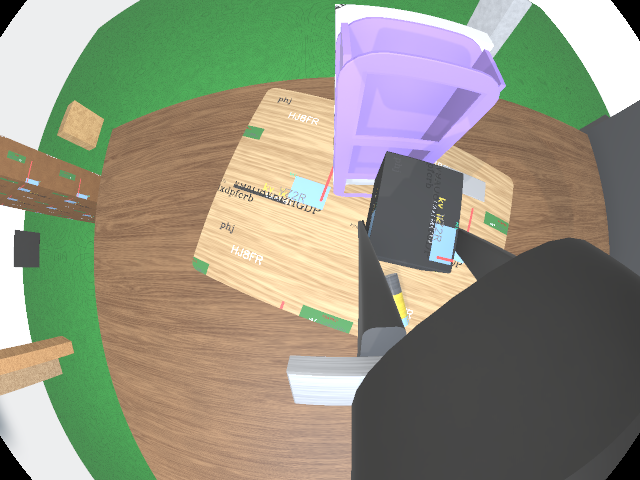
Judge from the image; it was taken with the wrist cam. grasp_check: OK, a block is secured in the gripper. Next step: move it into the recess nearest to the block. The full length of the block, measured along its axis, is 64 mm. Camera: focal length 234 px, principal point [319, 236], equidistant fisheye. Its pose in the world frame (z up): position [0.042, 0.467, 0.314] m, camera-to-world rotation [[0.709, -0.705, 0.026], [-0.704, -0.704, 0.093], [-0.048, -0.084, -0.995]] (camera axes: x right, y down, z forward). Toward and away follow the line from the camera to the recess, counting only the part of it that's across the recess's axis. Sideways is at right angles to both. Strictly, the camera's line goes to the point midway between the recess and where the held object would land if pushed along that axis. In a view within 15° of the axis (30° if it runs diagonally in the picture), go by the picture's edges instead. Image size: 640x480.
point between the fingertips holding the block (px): [402, 225]
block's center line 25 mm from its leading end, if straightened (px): [417, 209]

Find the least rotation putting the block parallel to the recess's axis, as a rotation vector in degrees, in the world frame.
[0, 0, 13]

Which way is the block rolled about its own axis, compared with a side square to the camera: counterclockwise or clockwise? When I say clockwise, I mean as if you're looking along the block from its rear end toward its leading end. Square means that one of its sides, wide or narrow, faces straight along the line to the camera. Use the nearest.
clockwise

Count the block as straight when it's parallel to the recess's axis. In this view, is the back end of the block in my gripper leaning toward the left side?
Yes

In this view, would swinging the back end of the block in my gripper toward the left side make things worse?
Yes

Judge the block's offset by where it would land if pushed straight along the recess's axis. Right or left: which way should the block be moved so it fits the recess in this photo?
left

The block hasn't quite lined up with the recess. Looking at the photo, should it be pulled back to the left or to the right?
It should be pulled back to the left.
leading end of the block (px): [414, 175]
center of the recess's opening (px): [385, 163]

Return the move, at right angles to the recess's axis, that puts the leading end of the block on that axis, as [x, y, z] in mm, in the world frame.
[-13.2, 13.5, -11.7]
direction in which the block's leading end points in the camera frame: [0.23, -0.97, 0.07]
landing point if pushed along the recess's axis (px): [413, 159]
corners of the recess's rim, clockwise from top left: [353, 146], [430, 152], [407, 177], [347, 174]

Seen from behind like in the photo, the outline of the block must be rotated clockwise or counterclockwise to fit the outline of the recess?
clockwise

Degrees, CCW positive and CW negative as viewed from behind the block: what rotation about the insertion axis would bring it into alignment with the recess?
-3°
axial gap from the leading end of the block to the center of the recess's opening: 0.0126 m

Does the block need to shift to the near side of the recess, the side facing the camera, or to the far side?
far

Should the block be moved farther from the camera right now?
Yes
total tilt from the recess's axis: 13°
